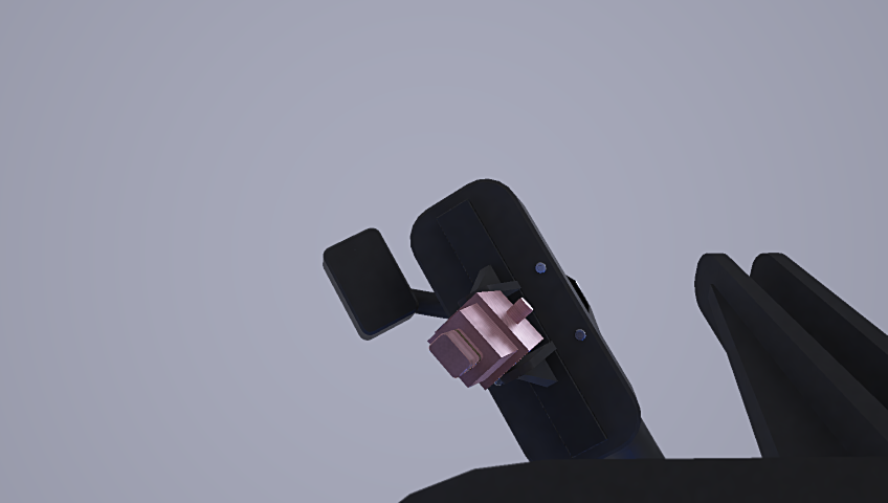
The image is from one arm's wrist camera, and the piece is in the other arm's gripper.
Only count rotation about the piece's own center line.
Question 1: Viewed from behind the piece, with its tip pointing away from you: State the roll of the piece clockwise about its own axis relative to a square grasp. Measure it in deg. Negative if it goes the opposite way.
13

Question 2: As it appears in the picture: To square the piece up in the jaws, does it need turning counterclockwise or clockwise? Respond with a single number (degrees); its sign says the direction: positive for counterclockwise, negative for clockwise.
-13
